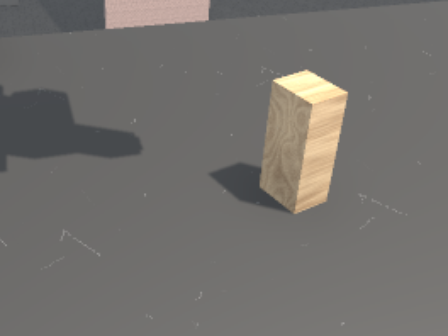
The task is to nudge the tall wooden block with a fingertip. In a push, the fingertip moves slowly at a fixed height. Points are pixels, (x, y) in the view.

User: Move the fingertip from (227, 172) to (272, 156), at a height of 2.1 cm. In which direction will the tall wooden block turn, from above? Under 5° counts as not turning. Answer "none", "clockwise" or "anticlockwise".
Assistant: clockwise
